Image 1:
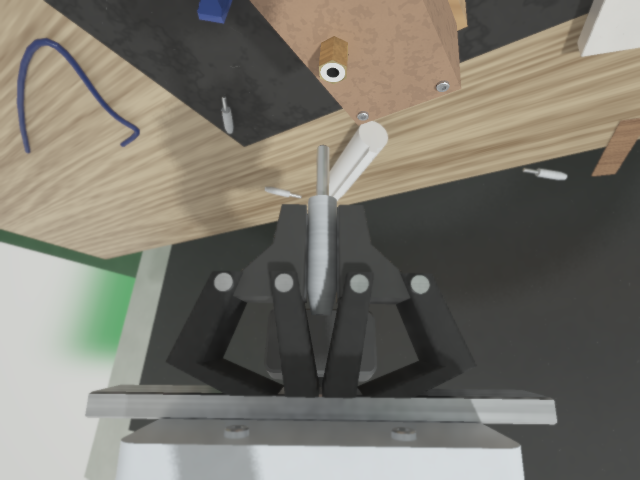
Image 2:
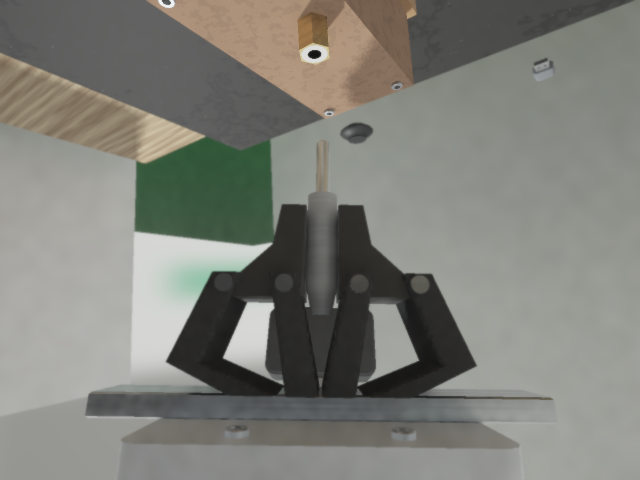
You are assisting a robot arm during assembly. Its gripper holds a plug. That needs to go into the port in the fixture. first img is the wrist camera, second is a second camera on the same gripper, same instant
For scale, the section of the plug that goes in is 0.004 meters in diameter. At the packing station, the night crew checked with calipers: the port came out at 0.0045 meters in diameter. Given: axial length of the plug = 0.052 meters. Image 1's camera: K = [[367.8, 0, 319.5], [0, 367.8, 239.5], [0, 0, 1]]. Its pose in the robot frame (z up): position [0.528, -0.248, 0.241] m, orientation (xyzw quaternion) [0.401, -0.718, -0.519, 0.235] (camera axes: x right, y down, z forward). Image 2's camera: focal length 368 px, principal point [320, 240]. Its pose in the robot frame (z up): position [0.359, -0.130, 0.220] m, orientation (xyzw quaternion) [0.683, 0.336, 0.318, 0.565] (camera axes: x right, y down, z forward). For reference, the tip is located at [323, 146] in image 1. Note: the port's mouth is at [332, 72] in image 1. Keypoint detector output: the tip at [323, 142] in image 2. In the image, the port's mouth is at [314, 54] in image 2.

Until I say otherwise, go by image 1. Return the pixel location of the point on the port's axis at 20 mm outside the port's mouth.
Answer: [328, 120]
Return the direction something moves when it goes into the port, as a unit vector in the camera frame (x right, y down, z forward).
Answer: [0.08, -0.93, 0.35]
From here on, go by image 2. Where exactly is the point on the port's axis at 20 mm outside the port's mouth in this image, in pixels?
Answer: [317, 112]
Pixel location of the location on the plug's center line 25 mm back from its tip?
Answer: [322, 219]
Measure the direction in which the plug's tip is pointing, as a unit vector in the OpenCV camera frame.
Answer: [0.01, -0.97, 0.26]
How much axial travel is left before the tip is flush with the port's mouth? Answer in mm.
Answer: 30.2 mm
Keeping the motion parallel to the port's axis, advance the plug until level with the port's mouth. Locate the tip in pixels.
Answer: [317, 53]
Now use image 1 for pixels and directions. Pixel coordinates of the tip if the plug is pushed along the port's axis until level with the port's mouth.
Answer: [329, 72]
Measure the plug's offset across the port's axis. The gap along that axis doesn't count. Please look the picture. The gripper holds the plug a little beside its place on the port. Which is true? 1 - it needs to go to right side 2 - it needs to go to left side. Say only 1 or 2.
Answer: 1
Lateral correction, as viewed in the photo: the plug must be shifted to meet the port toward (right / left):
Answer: Right
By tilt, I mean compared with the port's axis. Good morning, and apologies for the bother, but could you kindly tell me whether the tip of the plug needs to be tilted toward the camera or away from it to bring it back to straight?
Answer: Away
